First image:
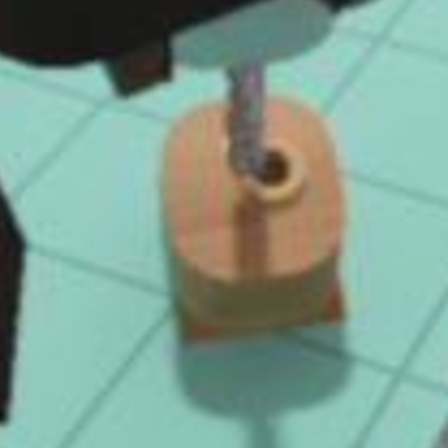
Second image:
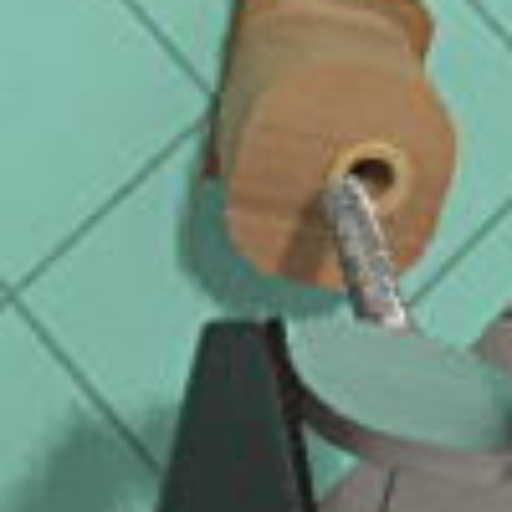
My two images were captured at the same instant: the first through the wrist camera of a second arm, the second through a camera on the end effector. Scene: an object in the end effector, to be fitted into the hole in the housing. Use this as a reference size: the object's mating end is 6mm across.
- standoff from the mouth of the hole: 4.2 mm
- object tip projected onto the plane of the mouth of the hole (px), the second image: (339, 178)
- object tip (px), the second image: (344, 194)
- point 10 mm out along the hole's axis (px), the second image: (384, 220)
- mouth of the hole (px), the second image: (370, 182)
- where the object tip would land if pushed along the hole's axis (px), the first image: (246, 174)
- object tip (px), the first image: (246, 163)

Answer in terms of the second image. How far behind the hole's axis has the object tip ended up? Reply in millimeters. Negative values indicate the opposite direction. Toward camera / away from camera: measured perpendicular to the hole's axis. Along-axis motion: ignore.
-1.9
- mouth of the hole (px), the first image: (271, 168)

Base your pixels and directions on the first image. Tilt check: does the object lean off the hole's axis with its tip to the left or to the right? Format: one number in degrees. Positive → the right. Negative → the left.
1
